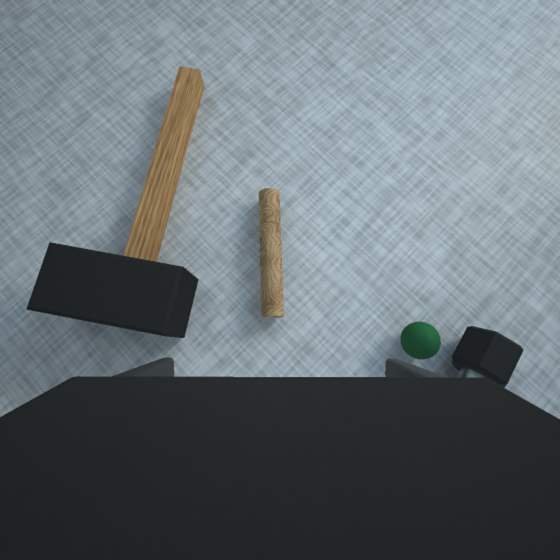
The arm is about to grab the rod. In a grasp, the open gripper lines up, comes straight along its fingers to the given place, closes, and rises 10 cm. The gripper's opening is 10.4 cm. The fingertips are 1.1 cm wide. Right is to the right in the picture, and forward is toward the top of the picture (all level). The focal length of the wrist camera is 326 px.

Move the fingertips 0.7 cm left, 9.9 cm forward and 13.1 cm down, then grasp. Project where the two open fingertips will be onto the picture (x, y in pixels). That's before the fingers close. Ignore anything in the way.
[217, 251] and [327, 252]

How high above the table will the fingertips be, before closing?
1.3 cm

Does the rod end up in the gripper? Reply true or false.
true

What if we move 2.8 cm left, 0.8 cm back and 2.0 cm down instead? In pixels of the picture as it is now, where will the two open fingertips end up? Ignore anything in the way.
[134, 380] and [323, 380]

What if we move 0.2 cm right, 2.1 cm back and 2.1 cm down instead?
[188, 405] and [380, 405]
